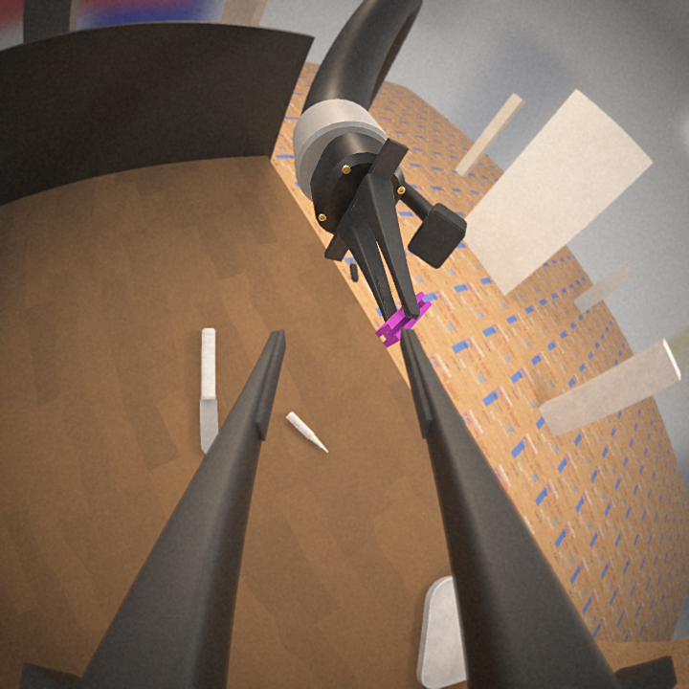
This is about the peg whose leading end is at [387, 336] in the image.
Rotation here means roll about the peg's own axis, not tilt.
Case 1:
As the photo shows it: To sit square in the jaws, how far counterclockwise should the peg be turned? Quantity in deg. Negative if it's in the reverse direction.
13.4
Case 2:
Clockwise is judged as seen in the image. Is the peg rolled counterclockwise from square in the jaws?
no
